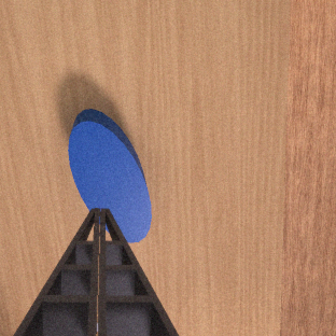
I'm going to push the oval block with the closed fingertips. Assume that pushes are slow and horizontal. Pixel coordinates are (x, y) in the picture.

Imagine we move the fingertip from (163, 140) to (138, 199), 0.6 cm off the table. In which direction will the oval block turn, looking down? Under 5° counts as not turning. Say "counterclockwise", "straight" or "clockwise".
clockwise
